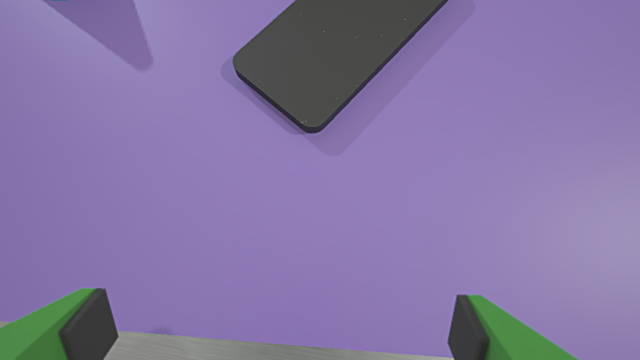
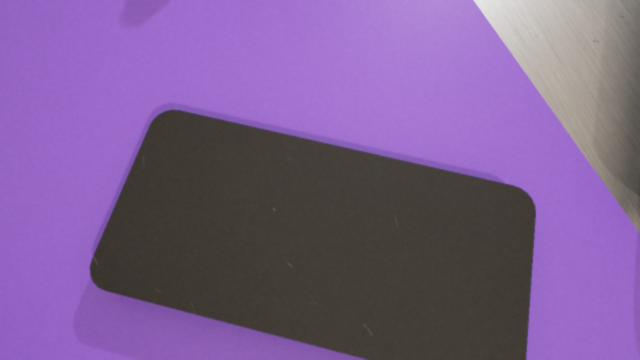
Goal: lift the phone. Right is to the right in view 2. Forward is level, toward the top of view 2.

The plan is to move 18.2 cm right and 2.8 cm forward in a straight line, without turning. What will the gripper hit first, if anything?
Nothing
